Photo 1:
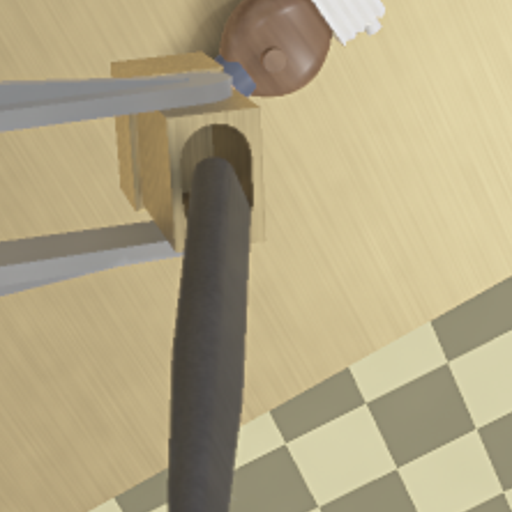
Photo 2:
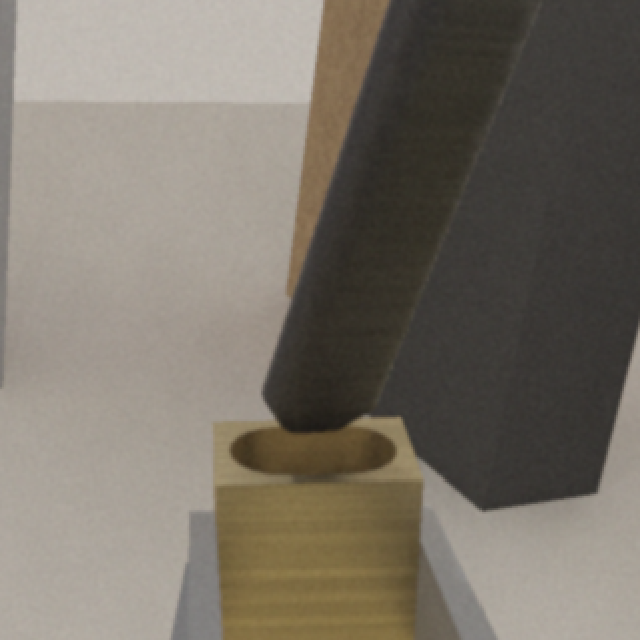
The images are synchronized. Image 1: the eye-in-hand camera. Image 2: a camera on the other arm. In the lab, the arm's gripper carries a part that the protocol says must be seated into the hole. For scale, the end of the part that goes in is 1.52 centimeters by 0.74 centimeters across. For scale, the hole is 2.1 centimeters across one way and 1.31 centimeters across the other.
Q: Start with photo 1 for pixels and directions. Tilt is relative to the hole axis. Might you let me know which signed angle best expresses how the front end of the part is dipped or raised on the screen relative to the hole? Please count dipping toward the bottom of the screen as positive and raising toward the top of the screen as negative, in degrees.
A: -15°
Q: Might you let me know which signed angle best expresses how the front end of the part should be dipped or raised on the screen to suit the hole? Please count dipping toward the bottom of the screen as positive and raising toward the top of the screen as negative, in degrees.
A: +15°
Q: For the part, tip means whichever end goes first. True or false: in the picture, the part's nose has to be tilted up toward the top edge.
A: False
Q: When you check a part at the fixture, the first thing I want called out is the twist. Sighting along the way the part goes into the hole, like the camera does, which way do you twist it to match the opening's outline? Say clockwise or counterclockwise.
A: clockwise
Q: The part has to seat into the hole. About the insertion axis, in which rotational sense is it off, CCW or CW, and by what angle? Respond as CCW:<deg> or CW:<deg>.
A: CCW:20
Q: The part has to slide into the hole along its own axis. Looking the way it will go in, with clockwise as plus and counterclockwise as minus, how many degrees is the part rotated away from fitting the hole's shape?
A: -20°
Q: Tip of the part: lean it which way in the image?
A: Left
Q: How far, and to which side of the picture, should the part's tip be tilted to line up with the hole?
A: 13° to the left
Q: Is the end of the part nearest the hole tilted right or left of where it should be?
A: right
